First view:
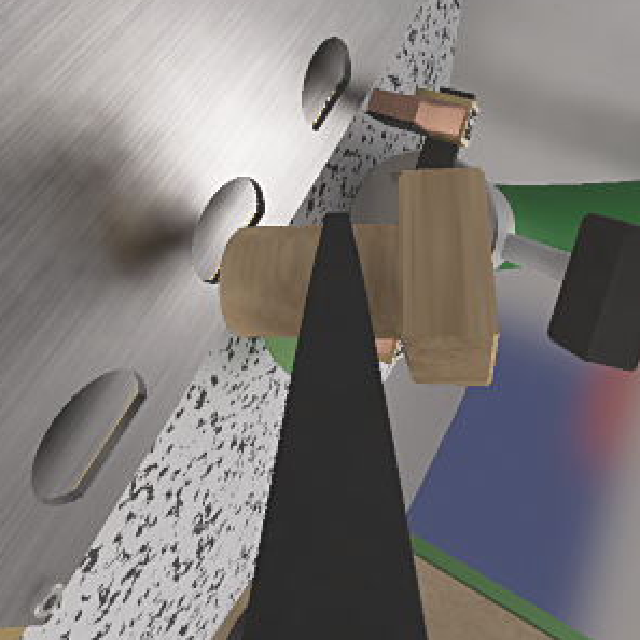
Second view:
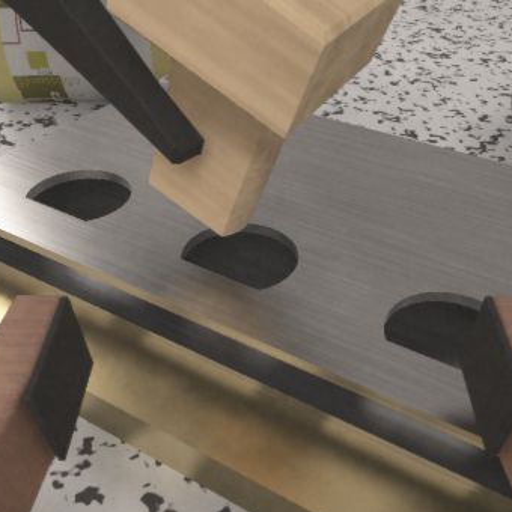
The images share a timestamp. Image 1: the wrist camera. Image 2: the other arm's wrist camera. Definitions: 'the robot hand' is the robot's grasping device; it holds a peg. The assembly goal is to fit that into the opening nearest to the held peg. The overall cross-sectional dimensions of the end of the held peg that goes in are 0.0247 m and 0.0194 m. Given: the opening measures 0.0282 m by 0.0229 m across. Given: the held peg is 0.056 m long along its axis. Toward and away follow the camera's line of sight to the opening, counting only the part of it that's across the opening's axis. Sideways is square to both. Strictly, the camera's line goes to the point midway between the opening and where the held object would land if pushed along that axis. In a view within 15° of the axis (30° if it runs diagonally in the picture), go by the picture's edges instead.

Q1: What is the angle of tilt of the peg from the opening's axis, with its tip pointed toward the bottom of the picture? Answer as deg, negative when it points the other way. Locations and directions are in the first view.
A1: 21
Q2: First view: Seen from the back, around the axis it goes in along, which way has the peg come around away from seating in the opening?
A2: Counterclockwise
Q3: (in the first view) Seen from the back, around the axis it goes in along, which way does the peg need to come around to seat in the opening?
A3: Clockwise
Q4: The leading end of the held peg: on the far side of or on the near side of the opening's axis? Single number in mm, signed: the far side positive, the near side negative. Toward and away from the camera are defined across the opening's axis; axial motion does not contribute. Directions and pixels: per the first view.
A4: -5.0
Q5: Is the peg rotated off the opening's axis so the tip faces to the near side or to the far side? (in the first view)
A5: near side
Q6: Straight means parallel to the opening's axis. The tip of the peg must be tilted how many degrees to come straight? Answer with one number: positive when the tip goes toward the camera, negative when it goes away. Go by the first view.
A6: -9°
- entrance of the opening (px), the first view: (231, 230)
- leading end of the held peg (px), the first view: (237, 280)
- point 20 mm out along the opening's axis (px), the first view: (297, 256)
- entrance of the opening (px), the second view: (239, 255)
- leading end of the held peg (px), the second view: (201, 198)
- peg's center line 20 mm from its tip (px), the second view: (223, 128)
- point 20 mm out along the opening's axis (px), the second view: (237, 176)
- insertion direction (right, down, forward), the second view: [-0.02, 0.69, 0.73]
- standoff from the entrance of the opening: 10.7 mm
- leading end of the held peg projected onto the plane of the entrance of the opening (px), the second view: (205, 237)
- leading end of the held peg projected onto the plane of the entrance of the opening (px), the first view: (203, 265)
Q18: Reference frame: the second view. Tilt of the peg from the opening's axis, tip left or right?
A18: left
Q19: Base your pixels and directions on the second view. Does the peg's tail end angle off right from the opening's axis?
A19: yes
